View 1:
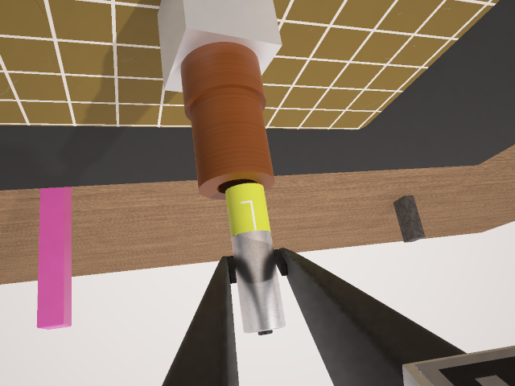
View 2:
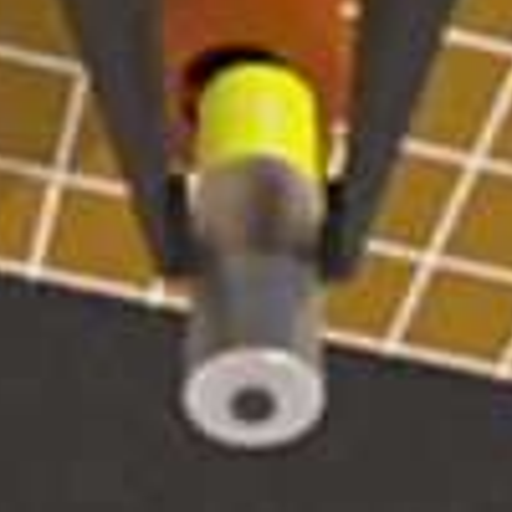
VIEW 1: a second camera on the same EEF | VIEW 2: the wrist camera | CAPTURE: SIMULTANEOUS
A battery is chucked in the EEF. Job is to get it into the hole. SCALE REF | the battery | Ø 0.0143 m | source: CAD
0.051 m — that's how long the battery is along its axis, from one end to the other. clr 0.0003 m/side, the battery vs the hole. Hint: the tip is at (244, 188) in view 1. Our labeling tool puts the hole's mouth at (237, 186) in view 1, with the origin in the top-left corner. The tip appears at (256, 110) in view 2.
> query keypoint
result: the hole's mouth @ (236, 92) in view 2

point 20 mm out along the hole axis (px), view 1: (244, 240)
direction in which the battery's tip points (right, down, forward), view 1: [-0.15, -0.94, 0.29]
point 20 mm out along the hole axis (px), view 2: (233, 191)
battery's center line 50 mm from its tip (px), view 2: (253, 401)
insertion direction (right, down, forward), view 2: [0.03, -0.66, 0.75]
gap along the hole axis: 0 mm
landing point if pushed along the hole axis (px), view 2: (256, 108)
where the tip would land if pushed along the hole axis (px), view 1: (244, 188)
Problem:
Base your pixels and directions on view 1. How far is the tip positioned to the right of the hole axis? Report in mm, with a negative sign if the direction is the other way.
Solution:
3
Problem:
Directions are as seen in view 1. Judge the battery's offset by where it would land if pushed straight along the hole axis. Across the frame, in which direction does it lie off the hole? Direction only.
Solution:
right
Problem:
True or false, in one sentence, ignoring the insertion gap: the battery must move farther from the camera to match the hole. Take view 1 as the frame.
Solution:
False, it must not move farther from the camera.
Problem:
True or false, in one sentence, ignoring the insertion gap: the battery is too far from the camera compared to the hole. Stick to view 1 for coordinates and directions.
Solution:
True, it is too far from the camera.
